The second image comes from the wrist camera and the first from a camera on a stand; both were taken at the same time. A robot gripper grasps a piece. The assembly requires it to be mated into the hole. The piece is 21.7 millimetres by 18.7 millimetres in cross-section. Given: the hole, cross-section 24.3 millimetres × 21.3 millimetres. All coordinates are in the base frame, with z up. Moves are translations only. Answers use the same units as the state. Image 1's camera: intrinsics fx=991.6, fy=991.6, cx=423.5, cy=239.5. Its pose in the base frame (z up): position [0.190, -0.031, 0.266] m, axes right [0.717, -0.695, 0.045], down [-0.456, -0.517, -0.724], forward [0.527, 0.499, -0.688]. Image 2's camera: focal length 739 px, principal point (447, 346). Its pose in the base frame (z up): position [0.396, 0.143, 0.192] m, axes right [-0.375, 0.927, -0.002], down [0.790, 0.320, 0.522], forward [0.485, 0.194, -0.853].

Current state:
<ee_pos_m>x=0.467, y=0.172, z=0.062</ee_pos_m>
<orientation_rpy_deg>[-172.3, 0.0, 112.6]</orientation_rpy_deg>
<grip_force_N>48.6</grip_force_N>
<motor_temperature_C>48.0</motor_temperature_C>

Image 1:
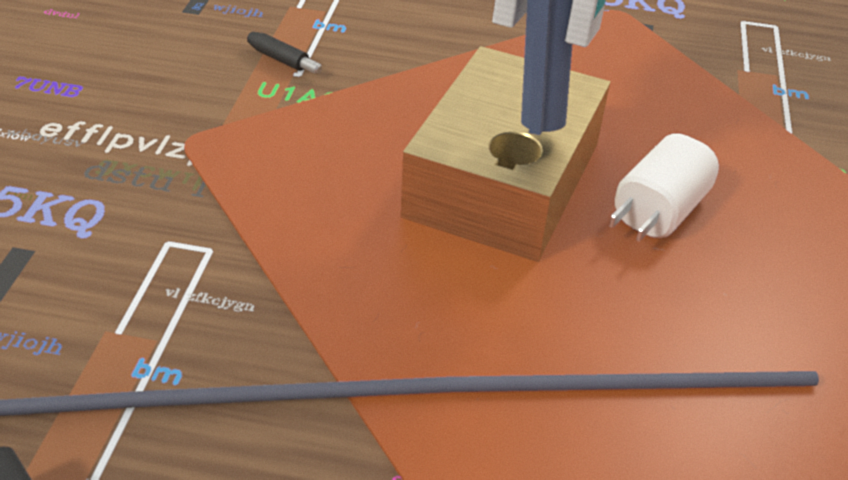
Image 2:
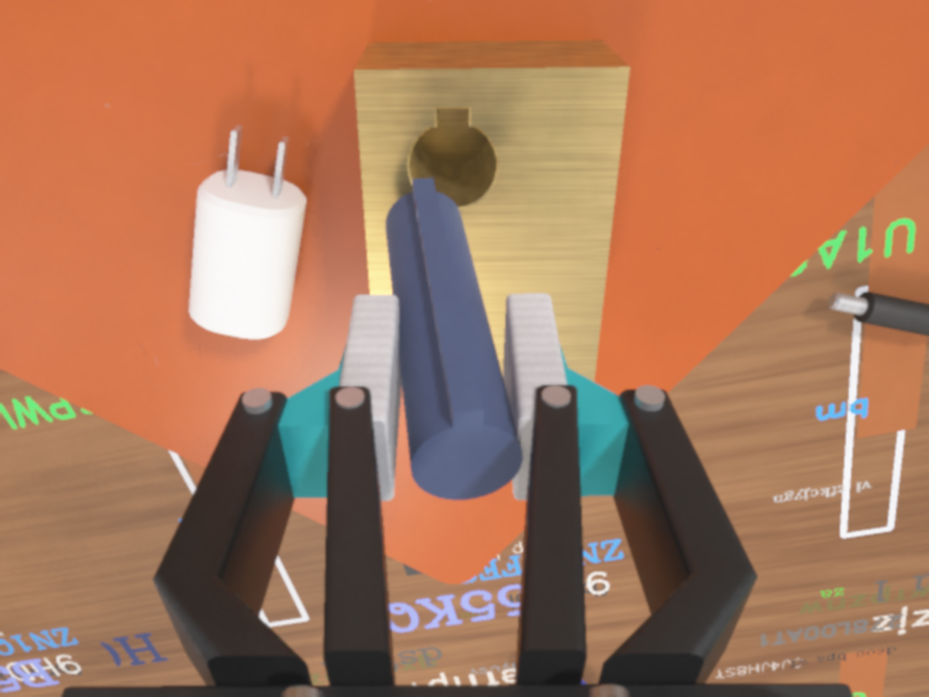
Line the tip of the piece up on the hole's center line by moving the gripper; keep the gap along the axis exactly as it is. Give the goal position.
x=0.453, y=0.174, z=0.062
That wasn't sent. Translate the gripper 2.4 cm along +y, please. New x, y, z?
x=0.467, y=0.196, z=0.062
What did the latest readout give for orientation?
[-172.3, 0.0, 112.6]
